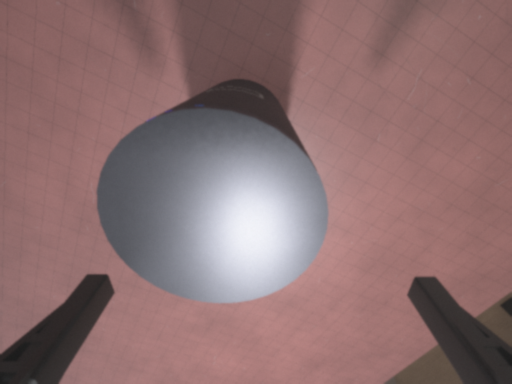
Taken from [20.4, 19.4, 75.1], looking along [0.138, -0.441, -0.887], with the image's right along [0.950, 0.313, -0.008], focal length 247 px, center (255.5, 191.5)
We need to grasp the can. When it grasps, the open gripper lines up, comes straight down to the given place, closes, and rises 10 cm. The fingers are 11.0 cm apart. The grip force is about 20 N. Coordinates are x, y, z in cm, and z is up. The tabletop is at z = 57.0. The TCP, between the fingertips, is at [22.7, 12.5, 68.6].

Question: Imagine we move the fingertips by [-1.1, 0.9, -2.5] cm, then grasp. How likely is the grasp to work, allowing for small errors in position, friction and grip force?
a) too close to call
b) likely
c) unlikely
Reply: a

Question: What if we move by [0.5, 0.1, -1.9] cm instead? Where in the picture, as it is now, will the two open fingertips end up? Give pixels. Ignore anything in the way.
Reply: [147, 251] and [397, 253]

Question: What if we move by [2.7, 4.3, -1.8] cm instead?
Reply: [217, 184] and [511, 186]

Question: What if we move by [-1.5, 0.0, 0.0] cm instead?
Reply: [71, 274] and [374, 276]

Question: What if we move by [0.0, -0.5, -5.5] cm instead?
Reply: [161, 214] and [352, 215]

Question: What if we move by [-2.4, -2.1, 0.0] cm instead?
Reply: [45, 305] and [324, 307]

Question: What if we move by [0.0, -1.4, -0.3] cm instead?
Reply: [114, 300] and [384, 303]
